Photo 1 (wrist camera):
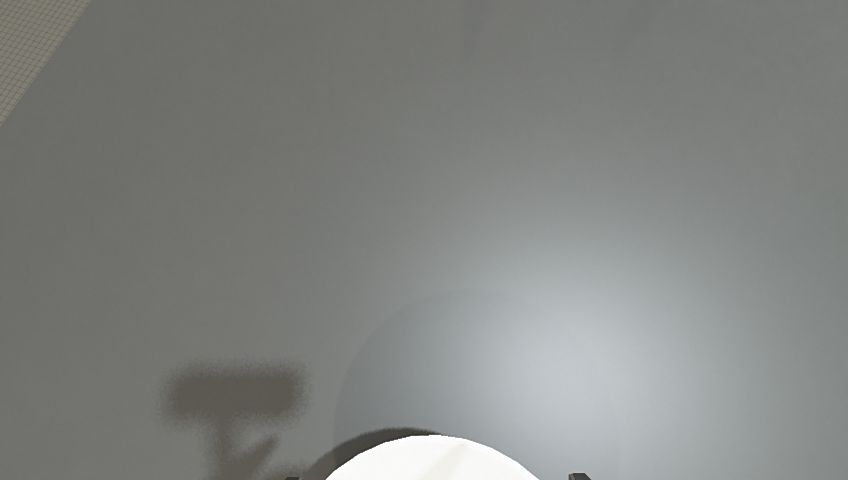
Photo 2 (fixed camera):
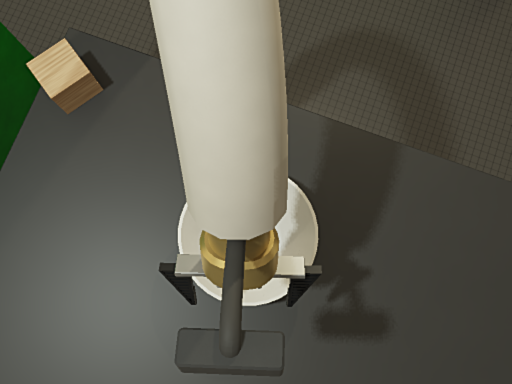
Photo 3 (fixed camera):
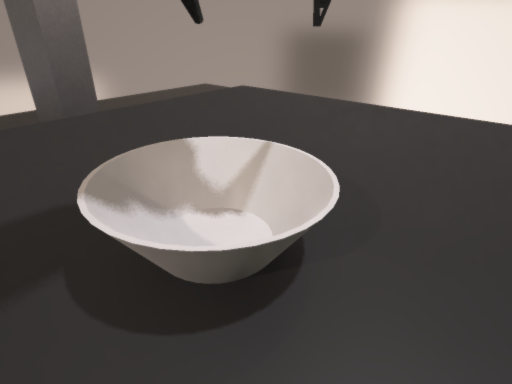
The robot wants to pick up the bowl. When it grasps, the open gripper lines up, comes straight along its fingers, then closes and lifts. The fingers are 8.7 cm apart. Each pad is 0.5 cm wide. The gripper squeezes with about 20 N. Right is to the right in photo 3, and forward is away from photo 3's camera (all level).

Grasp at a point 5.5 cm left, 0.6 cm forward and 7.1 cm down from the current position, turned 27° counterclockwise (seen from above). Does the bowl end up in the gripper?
No.
